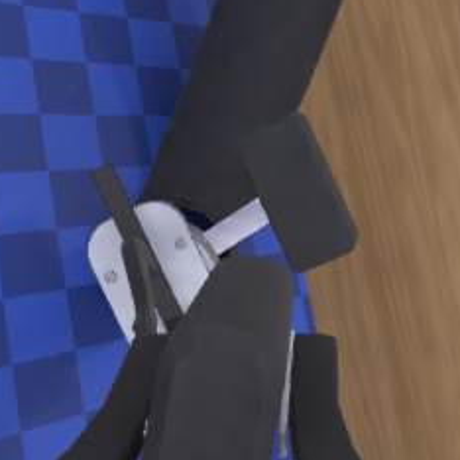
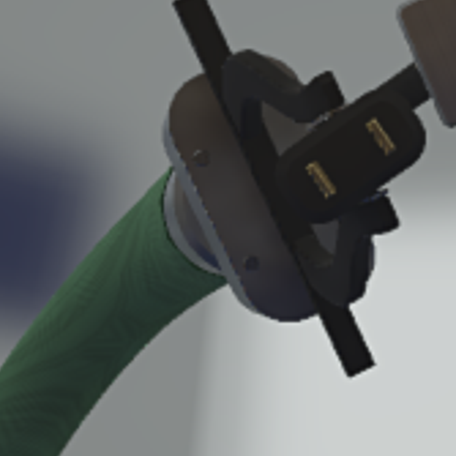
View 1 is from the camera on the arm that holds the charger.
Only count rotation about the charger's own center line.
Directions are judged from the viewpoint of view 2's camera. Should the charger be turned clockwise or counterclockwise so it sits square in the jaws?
clockwise
